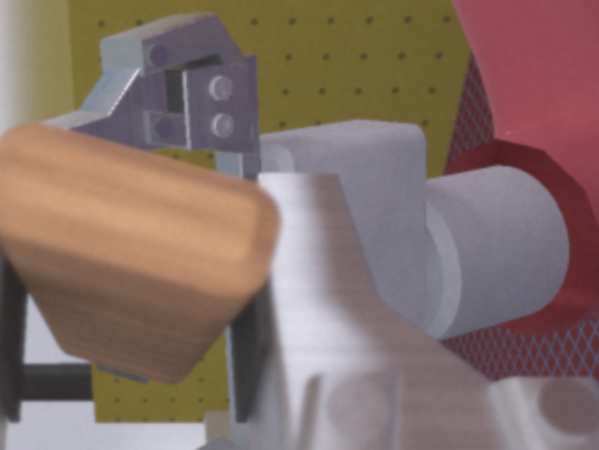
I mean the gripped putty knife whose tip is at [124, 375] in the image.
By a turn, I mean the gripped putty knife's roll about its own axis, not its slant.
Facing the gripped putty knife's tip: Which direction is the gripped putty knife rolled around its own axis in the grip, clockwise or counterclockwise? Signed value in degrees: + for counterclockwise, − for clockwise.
16
